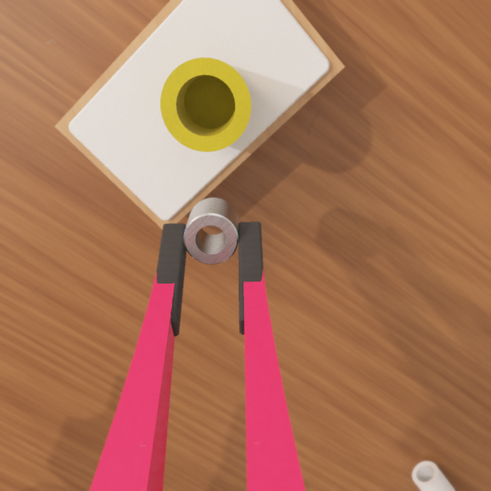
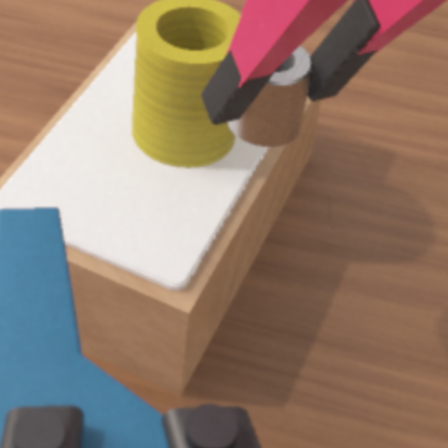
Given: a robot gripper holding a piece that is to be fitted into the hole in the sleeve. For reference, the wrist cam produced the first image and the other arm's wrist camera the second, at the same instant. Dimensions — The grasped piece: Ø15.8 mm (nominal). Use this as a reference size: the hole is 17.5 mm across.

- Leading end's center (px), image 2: (264, 121)
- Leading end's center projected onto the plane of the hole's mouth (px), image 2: (264, 122)
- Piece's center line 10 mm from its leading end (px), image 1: (212, 231)
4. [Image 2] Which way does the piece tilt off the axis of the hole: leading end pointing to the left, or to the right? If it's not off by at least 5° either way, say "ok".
ok
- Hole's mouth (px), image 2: (192, 28)
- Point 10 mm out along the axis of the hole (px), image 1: (203, 108)
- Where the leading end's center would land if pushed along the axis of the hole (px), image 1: (213, 221)
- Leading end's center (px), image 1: (213, 221)
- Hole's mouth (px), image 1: (205, 106)
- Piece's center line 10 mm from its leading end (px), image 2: (269, 85)
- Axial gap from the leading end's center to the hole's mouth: 0.2 mm
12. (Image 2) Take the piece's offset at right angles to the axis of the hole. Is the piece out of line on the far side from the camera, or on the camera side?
On the camera side, 30.4 mm.
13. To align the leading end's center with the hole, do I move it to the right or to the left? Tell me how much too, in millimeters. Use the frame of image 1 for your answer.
Left, 1.6 mm
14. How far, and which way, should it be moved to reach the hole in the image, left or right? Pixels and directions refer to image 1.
1.6 mm left
